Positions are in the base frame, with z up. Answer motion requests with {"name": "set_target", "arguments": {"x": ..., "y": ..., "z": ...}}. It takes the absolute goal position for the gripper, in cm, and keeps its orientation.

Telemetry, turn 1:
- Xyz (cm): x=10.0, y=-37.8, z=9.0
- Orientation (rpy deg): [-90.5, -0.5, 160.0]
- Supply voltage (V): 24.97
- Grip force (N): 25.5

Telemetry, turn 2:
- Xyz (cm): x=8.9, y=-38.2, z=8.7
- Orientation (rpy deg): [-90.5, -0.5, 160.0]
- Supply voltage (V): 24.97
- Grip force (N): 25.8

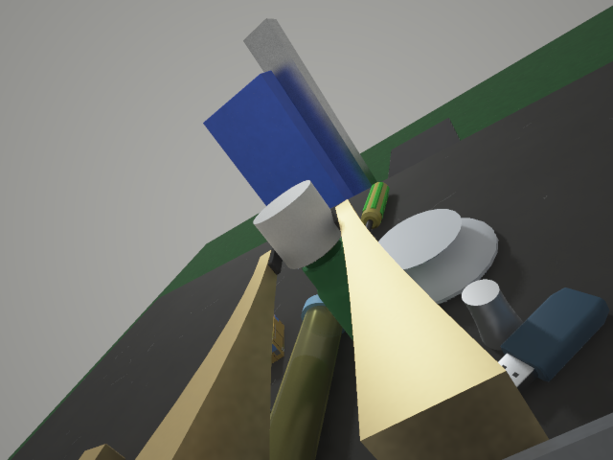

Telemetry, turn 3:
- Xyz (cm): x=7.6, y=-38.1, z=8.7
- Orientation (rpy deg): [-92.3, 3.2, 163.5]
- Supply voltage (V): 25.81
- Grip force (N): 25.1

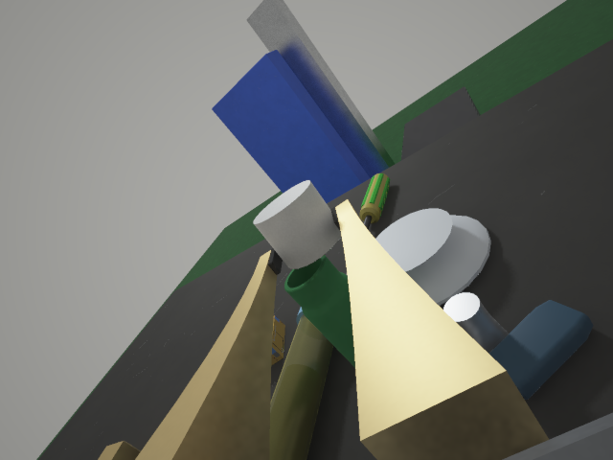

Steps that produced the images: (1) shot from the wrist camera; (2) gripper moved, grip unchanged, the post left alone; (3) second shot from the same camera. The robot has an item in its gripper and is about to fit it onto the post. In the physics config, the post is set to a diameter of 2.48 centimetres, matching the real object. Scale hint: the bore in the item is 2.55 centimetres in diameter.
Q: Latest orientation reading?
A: [-92.3, 3.2, 163.5]
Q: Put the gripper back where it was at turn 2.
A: {"name": "set_target", "arguments": {"x": 8.9, "y": -38.2, "z": 8.7}}
